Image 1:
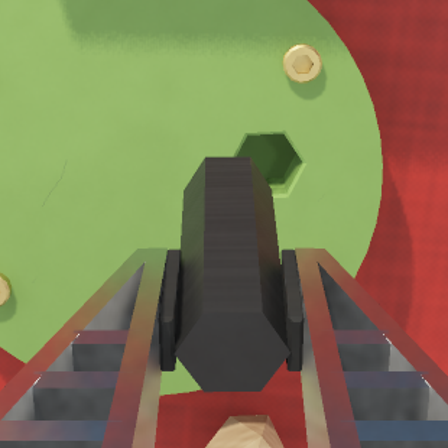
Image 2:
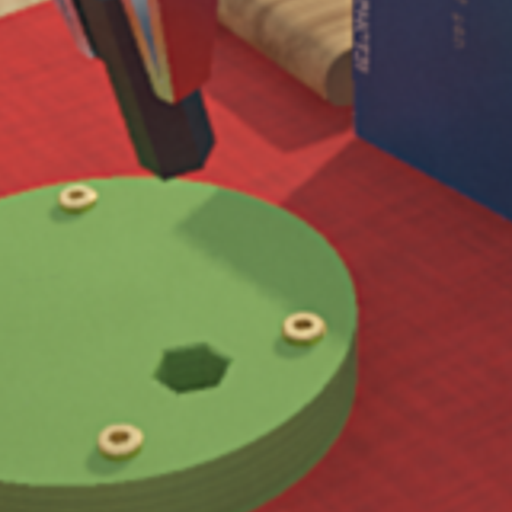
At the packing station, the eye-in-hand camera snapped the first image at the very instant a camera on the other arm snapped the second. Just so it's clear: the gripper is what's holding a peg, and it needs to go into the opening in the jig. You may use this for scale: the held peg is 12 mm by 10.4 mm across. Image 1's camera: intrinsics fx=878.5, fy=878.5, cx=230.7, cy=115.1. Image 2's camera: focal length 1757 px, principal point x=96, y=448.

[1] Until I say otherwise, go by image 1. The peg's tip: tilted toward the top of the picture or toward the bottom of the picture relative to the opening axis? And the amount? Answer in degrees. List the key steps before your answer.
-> Tip at x=227, y=190
30 mm back along its center line: x=232, y=337
If it were straight, that would be at x=226, y=278
The difference has a component of 63.0 px toward the bottom of the picture
At about 8.93 px/mm, that's 63.0 / 8.93 = 7.1 mm
Its rear end leans asin(7.1 / 30) = 14° that way, so its tip points toward the top of the picture
So: 14° up
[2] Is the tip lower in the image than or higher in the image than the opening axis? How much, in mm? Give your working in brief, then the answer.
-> Tip at x=227, y=190, opening at x=267, y=165
Gap along the axis ≈ 32.9 mm
Pushed straight in, it lands at x=228, y=132
Its miss has a component of 32.9 px toward the top of the picture
Scale that way ≈ 5.59 px/mm
Offset = 32.9 / 5.59 = 5.9 mm
So: 5.9 mm higher
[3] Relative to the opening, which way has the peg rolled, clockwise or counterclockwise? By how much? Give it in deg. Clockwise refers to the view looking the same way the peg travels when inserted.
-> 3° clockwise
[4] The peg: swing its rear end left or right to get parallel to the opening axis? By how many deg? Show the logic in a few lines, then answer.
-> Tip at x=227, y=190
30 mm back along its center line: x=232, y=337
If it were straight, that would be at x=226, y=278
The difference has a component of 5.3 px right
At about 9.62 px/mm, that's 5.3 / 9.62 = 0.6 mm
Its rear end leans asin(0.6 / 30) = 1° that way, so its tip points left
So: 1° left
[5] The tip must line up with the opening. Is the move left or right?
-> Right
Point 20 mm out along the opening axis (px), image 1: x=272, y=201
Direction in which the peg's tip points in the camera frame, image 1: [-0.02, -0.44, 0.90]
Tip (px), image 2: x=178, y=153
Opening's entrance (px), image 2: x=190, y=367
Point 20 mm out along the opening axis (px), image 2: x=181, y=261
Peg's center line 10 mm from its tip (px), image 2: x=160, y=101
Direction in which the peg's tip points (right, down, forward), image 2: [0.28, 0.63, 0.73]
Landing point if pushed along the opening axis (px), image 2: x=193, y=333
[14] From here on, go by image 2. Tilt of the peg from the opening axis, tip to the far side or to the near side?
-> Far side
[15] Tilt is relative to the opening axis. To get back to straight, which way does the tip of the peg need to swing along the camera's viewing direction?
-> Toward the camera
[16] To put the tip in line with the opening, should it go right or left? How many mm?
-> 0.9 mm left
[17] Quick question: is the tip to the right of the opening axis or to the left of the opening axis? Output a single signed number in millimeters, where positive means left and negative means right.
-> -0.9
